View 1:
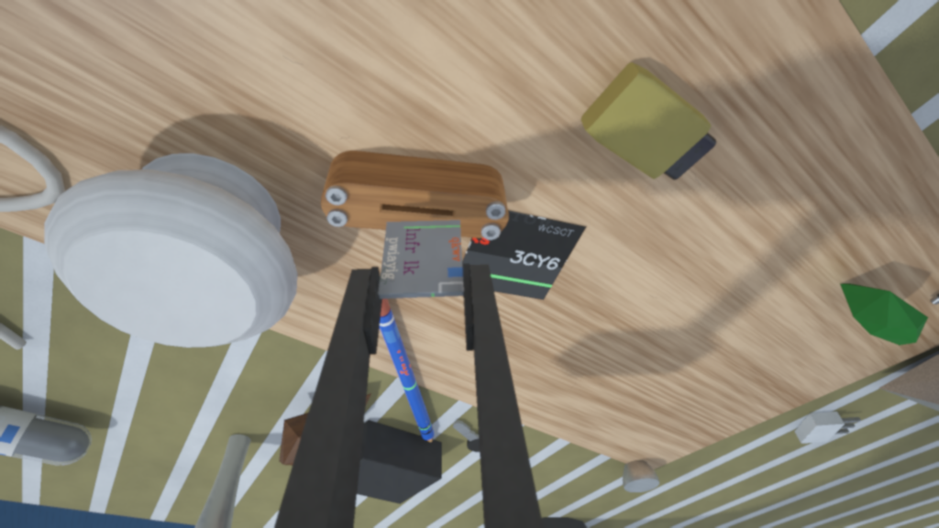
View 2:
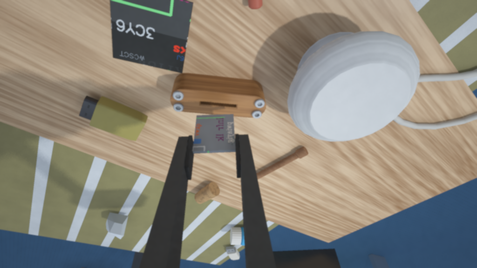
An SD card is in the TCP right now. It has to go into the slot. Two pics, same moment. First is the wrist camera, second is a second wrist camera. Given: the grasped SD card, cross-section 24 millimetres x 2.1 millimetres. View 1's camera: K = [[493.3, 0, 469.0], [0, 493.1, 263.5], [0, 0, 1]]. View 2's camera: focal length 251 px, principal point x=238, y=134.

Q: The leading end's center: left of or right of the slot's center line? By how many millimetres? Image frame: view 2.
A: Left, 2.2 mm
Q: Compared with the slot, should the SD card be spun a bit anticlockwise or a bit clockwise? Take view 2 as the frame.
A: clockwise
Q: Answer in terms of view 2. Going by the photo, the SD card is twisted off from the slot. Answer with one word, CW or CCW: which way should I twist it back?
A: CW
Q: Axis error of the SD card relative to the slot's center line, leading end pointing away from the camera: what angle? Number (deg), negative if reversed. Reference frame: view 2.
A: 0.3
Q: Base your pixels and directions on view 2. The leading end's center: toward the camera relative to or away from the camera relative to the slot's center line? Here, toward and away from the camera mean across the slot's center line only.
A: Away
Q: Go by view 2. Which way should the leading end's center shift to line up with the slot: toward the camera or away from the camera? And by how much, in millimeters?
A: Toward, 2.1 mm
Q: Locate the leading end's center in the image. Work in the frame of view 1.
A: x=423, y=223
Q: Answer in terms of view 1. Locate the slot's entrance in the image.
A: x=417, y=211
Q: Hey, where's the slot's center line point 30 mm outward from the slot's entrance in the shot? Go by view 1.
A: x=414, y=273
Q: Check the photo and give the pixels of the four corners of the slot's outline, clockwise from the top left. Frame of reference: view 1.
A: x=382, y=205, x=453, y=211, x=452, y=217, x=381, y=211
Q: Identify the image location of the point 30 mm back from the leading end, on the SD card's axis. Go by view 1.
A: x=421, y=290
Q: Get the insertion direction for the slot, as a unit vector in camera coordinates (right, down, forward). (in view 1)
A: [-0.05, -0.70, 0.72]
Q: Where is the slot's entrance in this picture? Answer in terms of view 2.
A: x=218, y=105
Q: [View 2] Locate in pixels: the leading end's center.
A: x=215, y=115
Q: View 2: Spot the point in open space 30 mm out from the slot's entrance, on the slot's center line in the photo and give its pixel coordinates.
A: x=218, y=136
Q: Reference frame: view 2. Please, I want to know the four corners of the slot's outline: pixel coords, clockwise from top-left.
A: x=200, y=101, x=236, y=105, x=236, y=108, x=200, y=104
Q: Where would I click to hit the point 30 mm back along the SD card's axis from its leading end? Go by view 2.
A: x=214, y=149
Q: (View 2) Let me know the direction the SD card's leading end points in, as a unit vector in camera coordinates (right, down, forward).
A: [-0.05, -0.69, 0.72]
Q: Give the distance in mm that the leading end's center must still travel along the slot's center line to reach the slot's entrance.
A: 8.7 mm
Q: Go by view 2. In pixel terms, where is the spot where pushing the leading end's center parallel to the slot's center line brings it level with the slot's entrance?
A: x=215, y=107
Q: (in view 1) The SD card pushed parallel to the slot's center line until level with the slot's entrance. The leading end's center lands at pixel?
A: x=424, y=206
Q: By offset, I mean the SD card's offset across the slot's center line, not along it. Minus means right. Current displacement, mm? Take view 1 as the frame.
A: -2.1 mm
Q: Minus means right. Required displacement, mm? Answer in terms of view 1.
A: 2.1 mm
